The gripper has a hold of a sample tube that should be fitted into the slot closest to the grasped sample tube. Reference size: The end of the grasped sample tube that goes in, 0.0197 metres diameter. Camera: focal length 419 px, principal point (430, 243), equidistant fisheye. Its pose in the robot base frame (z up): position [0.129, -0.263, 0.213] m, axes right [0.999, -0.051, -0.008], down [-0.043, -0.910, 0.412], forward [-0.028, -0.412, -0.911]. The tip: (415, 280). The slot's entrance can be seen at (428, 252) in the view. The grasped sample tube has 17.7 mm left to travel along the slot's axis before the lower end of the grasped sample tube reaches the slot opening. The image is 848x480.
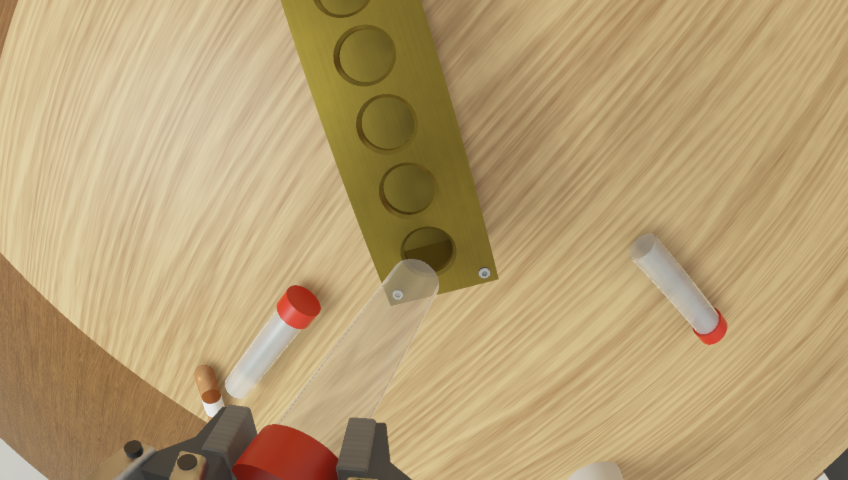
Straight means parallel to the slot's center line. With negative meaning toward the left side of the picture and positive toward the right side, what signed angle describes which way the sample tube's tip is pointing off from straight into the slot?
+15°
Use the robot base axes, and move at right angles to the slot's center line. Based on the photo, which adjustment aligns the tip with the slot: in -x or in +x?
+x
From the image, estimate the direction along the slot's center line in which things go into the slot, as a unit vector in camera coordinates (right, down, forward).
[0.01, -0.41, 0.91]
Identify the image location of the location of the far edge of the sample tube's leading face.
(414, 298)
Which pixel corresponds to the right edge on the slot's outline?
(453, 254)
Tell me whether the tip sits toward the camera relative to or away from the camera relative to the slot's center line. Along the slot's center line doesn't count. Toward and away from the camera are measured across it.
away
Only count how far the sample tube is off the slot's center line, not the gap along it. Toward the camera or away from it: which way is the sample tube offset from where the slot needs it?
Away
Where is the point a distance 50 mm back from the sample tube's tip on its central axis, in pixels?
(366, 358)
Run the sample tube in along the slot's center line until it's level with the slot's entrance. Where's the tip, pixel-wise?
(417, 260)
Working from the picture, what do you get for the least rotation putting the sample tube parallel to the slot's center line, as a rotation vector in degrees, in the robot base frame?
[1, 15, 0]
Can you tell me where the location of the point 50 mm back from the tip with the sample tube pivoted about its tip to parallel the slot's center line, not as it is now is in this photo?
(409, 363)
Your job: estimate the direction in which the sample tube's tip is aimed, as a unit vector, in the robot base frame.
[0.26, -0.01, -0.97]
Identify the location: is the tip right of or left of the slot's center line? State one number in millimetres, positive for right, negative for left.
-4.6
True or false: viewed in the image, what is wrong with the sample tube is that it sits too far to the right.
False
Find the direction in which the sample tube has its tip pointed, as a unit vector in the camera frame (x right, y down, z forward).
[0.27, -0.40, 0.88]
